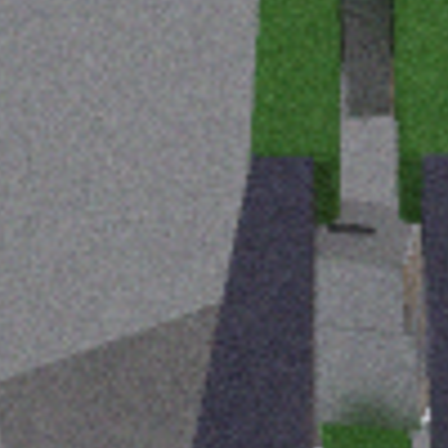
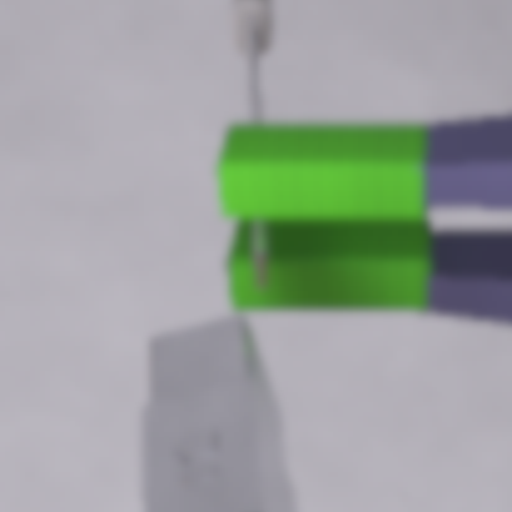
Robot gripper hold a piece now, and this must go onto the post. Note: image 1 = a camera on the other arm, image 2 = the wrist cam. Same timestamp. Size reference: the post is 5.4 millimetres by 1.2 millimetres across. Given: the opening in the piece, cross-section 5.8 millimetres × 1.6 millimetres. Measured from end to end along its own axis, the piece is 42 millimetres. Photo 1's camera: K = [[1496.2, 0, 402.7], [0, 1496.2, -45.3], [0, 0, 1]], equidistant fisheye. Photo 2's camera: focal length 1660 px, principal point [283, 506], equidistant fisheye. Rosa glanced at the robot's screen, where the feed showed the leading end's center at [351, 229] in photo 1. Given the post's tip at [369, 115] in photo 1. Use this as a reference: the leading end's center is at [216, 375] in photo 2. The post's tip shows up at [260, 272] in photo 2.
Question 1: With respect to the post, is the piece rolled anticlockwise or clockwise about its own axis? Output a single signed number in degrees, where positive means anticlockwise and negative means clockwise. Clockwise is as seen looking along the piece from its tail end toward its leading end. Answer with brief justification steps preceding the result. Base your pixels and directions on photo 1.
Across its leading end, its midline runs from [290, 223] to [413, 235]
Matched to the post, that would run from [288, 236] to [413, 221]
So it's rolled about 17° anticlockwise
Answer: 17
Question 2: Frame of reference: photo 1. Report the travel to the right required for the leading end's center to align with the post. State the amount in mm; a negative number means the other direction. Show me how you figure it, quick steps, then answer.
Leading end at [351, 229], post at [369, 115]
Gap along the axis ≈ 21.7 mm
Pushed straight on, it lands at [345, 85]
Its miss has a component of 22.9 px to the left
Scale that way ≈ 9.54 px/mm
Offset = 22.9 / 9.54 = 2.4 mm
Answer: 2.4
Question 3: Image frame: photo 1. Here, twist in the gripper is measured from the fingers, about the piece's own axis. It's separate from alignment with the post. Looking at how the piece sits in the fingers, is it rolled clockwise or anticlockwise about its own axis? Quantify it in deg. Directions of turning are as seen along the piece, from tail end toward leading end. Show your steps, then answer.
Across its leading end, its midline runs from [290, 223] to [413, 235]
Square in the fingers, that would run from [288, 236] to [414, 221]
So it's rolled about 17° anticlockwise
Answer: 17° anticlockwise
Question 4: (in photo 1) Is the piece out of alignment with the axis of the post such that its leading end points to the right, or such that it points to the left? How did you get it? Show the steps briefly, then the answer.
Leading end at [351, 229]
30 mm back along its center line: [367, 395]
If it were straight, that would be at [358, 389]
The difference has a component of 8.9 px to the right
At about 7.75 px/mm, that's 8.9 / 7.75 = 1.1 mm
Its tail end leans asin(1.1 / 30) = 2° that way, so its leading end points to the left
Answer: Left
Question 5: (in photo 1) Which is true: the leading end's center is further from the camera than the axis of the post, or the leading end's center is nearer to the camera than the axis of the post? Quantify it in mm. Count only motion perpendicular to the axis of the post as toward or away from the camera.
5.0 mm further
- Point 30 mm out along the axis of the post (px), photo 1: [375, 307]
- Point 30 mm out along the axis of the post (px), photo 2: [267, 443]
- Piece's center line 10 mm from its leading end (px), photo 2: [219, 441]
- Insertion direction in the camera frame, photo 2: [-0.03, -0.68, 0.73]
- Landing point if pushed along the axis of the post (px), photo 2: [216, 257]
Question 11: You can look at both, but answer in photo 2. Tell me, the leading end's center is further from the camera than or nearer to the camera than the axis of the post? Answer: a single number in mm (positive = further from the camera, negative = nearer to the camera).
-2.2
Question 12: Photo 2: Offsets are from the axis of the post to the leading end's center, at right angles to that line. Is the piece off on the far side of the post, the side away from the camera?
No
